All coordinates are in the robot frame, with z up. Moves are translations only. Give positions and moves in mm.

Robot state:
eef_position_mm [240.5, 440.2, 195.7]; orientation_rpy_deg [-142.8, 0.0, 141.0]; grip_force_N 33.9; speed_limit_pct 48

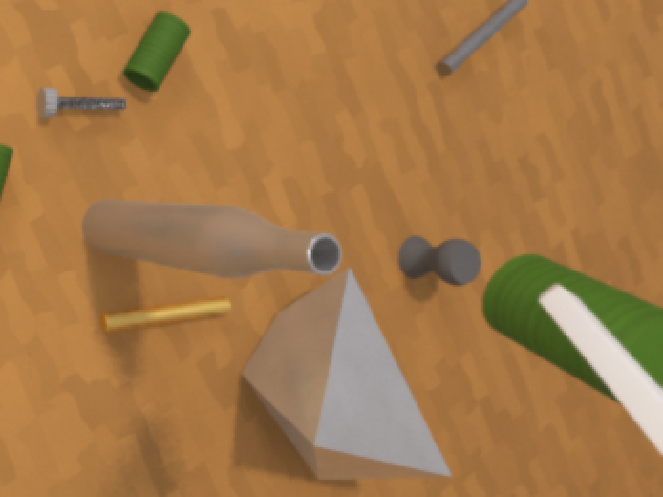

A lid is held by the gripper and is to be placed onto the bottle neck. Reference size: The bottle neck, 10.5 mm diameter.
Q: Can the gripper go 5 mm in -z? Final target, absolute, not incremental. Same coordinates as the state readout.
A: [240.5, 440.2, 190.7]
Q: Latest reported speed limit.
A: 48%
